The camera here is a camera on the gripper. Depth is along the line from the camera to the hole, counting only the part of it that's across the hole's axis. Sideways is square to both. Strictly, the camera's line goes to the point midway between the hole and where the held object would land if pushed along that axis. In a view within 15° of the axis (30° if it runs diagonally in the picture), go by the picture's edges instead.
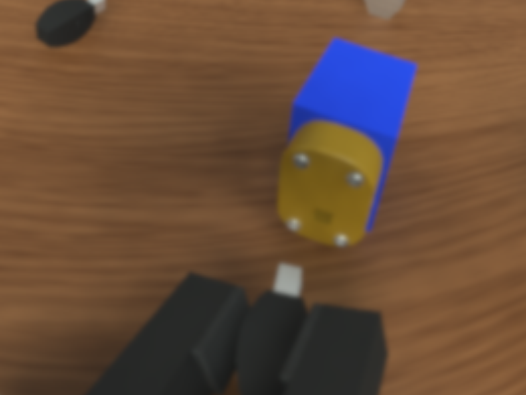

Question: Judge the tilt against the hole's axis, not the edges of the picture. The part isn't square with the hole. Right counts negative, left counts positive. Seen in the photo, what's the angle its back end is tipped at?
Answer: -7°
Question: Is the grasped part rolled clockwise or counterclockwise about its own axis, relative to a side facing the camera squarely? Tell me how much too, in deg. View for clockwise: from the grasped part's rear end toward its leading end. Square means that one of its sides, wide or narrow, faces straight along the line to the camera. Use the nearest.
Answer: Can't tell exactly from this view: somewhere between 23° clockwise and 20° counterclockwise. A closer look or another angle would help.
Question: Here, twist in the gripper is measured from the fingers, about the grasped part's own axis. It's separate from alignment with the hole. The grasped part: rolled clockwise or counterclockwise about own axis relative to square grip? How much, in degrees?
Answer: Unclear from this view: probably between 31° clockwise and 12° counterclockwise. A closer look or another angle would help.
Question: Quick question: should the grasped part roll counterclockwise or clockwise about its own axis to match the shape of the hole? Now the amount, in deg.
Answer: Hard to tell from this view: probably between 40° clockwise and 2° counterclockwise. I'd look again from closer, or from another side.
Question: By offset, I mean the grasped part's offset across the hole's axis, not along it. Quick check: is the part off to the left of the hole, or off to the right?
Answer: It's off to the left.
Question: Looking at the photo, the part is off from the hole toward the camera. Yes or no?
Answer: Yes
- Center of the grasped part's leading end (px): (291, 271)
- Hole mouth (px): (322, 216)
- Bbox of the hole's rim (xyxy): [311, 207, 332, 225]
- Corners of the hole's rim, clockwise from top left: (313, 207), (332, 213), (330, 225), (311, 219)
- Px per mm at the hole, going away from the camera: 2.2
